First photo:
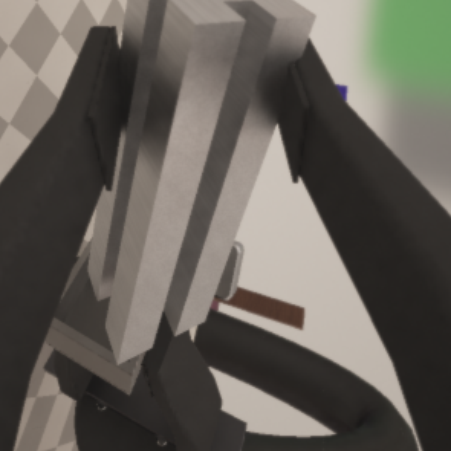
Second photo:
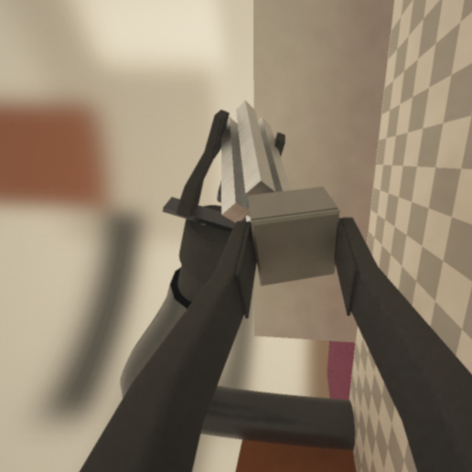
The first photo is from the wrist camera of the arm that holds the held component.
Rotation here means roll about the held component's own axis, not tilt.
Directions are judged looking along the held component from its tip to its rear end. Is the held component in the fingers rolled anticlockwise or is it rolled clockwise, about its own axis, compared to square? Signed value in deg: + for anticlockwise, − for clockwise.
-28

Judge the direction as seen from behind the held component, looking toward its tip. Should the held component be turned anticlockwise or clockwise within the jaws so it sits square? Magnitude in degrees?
Clockwise, 28°

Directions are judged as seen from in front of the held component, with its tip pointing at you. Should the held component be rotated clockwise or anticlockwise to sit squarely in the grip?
Anticlockwise
